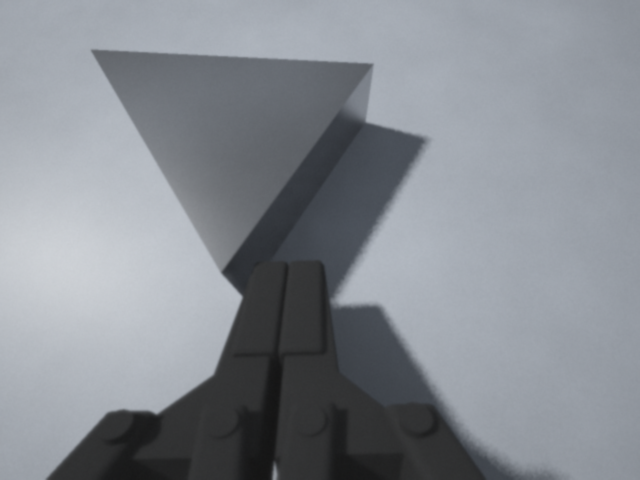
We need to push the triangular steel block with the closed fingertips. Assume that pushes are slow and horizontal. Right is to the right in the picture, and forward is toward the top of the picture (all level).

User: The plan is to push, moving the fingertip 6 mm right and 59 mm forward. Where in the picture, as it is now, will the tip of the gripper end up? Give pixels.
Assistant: (315, 119)

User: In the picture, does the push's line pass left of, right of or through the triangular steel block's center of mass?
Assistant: Right of it

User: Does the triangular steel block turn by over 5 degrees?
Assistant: Yes

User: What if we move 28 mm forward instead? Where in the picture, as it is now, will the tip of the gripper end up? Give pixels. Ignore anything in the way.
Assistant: (294, 201)
